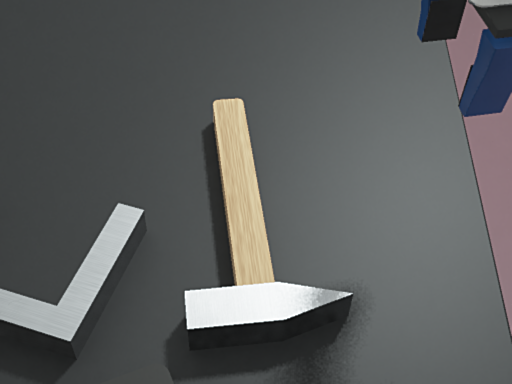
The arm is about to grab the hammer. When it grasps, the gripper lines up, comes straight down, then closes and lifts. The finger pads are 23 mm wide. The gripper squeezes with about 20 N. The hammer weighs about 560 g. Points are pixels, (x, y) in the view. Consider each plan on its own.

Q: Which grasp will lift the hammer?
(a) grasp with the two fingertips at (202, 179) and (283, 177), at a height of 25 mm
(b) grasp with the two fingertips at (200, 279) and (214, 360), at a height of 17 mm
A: (b)

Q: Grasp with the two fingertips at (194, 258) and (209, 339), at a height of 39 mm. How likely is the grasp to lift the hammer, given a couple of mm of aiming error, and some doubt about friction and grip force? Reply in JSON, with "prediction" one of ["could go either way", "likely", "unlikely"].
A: {"prediction": "unlikely"}

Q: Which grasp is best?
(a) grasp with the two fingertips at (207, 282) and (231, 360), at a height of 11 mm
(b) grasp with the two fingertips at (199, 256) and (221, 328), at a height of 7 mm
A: (a)

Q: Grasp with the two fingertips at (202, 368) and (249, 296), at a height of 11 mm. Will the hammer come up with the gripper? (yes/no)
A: no

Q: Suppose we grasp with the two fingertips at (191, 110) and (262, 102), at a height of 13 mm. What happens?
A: It swings in the fingers, since they grip too far from its center of mass.

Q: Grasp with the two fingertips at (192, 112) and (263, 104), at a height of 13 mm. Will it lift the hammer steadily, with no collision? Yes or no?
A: No

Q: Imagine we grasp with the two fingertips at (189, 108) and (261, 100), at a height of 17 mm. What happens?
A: It swings in the fingers, since they grip too far from its center of mass.
